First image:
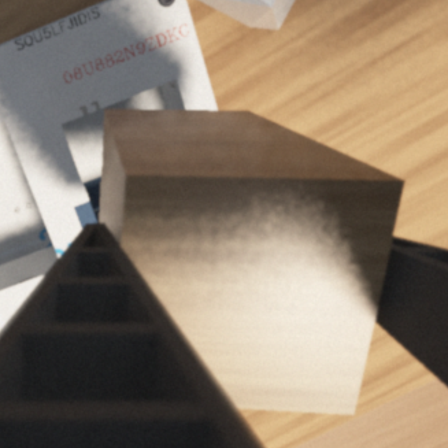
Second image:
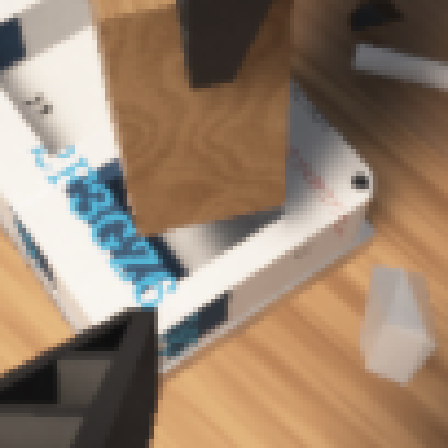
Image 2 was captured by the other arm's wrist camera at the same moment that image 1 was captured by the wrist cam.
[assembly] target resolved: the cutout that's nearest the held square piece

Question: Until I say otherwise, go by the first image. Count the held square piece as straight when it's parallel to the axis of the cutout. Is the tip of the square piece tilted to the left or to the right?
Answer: The tip is tilted to the right.
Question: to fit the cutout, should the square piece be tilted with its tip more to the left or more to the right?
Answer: left
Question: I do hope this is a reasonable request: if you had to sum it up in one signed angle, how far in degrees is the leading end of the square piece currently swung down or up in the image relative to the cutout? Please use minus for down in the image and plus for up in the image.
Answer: +2°
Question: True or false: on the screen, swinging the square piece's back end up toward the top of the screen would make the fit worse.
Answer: False
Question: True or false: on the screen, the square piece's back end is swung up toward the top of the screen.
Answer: False
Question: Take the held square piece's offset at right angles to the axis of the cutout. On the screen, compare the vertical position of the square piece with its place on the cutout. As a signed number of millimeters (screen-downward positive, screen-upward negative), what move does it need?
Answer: -1.1 mm
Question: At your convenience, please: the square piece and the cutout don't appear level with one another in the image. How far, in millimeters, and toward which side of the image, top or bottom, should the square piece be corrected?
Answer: Toward the top, 1.1 mm
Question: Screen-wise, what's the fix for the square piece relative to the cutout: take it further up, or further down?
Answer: Take it further up on the screen.
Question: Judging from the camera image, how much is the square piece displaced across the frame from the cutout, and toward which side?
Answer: 4.0 mm toward the right
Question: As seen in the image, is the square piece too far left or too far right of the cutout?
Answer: Too far right
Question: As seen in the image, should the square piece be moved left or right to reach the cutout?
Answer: Left
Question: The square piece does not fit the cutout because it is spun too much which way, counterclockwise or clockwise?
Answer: clockwise
